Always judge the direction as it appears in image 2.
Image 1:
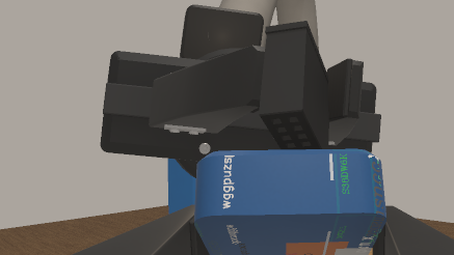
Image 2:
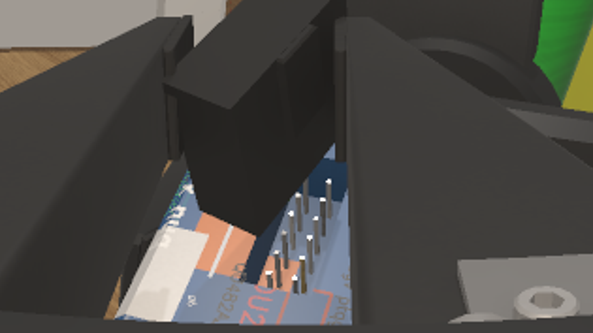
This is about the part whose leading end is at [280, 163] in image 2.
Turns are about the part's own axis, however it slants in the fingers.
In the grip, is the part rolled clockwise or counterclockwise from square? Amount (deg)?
clockwise, 30.8°
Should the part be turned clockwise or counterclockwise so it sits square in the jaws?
counterclockwise
